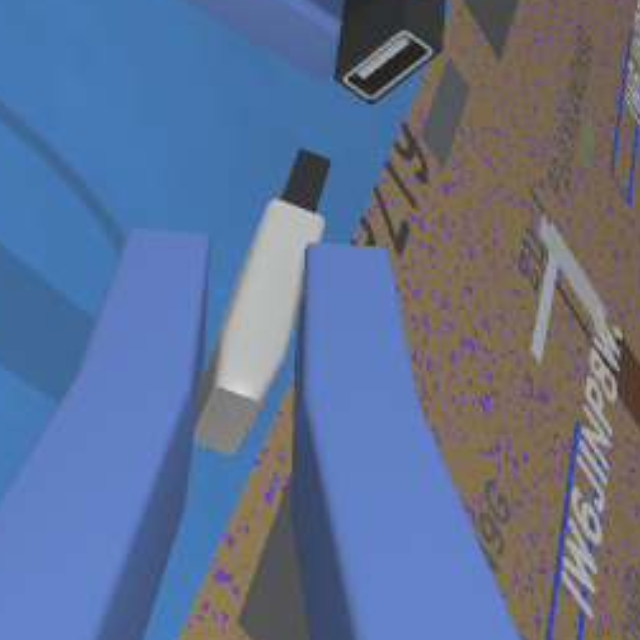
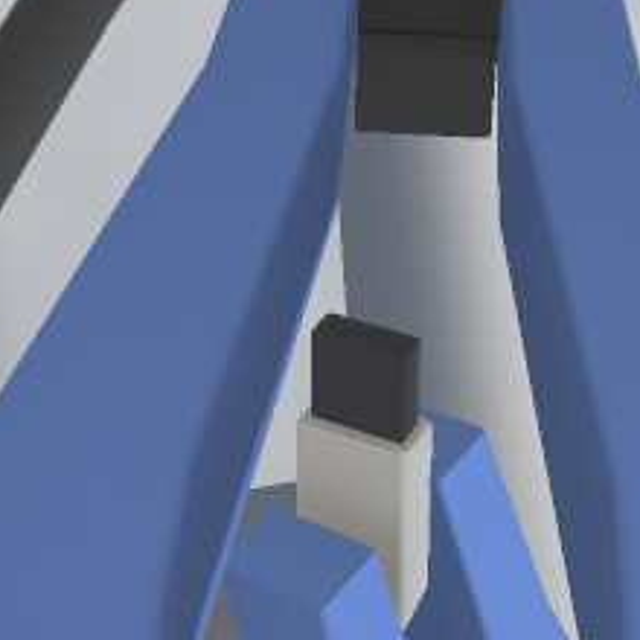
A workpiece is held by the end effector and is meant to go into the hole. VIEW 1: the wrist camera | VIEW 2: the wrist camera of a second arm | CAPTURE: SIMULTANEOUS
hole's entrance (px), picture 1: [387, 65]
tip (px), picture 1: [302, 185]
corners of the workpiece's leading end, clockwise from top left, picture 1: [300, 146], [332, 159], [304, 222], [272, 210]
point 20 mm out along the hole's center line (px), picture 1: [377, 166]
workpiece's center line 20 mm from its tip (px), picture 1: [268, 288]
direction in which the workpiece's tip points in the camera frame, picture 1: [0.23, -0.67, 0.70]
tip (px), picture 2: [365, 333]
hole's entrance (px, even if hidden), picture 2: [423, 114]
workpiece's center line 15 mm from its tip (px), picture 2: [364, 441]
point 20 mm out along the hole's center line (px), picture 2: [415, 251]
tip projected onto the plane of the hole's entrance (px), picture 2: [372, 157]
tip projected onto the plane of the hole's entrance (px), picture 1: [320, 55]

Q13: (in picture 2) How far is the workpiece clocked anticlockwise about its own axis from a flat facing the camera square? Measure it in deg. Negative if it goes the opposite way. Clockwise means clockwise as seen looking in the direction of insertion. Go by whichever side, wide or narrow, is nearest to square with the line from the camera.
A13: +26.0

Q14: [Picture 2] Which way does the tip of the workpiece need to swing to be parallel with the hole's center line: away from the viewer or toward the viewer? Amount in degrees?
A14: 9.2° toward

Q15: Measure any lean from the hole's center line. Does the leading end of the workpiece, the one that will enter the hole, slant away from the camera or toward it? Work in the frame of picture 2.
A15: away

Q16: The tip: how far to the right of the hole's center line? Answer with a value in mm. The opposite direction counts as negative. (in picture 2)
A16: -5

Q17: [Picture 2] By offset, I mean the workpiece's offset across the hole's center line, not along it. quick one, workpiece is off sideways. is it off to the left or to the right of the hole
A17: to the left

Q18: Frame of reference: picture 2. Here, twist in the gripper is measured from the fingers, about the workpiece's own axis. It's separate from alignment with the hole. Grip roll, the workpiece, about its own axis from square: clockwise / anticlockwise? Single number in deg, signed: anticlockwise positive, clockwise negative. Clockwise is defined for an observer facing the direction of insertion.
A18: -13.6

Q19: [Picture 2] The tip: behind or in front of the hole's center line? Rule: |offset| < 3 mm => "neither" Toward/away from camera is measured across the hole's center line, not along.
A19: in front

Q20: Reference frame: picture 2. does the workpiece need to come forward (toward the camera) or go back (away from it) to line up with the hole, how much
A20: back, 8 mm

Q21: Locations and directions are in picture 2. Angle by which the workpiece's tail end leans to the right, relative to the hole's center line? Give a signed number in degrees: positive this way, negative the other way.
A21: +1.4

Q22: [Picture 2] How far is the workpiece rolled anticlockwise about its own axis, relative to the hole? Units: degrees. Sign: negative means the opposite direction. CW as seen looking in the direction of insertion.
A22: +22.8

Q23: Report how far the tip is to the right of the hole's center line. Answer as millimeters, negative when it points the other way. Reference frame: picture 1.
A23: -10

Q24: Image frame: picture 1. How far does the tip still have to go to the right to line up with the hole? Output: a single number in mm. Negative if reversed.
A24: +10

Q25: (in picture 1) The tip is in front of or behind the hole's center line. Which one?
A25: in front
